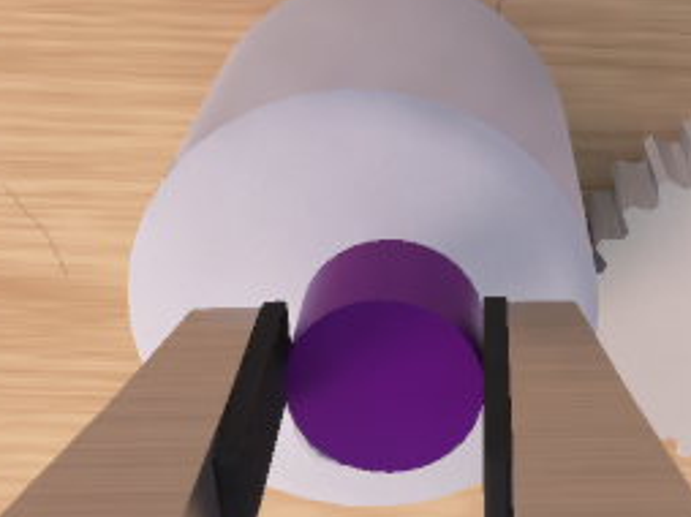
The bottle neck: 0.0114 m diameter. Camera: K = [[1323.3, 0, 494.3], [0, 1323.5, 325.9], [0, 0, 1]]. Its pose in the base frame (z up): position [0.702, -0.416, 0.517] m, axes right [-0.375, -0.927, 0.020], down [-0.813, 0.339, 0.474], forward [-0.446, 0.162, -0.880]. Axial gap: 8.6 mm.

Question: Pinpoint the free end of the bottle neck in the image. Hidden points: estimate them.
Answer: (348, 426)
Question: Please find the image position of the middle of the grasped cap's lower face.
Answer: (392, 321)
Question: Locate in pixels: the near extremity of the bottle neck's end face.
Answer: (354, 378)
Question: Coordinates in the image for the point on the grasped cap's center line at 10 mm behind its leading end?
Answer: (385, 378)
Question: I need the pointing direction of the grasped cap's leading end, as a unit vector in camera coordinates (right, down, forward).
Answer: [-0.01, -0.47, 0.88]
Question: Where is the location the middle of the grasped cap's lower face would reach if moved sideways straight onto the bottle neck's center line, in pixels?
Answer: (341, 476)
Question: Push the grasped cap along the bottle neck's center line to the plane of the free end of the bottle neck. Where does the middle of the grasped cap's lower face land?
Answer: (397, 278)
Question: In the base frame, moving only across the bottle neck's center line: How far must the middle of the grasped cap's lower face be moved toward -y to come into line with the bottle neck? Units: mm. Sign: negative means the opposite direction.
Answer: -11.1
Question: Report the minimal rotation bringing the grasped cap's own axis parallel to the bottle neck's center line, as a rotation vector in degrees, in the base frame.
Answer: [0, -1, 0]
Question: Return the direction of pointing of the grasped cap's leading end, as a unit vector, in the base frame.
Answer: [-0.01, -0.01, -1.00]
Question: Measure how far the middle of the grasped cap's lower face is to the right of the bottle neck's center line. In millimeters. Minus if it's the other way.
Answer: 2.8
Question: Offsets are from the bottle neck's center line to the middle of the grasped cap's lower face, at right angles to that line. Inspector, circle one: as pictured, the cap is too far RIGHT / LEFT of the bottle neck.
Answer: Right
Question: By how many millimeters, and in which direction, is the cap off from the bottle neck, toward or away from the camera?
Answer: 17.0 mm toward the camera
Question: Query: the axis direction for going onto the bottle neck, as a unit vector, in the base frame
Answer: [0.00, 0.00, -1.00]
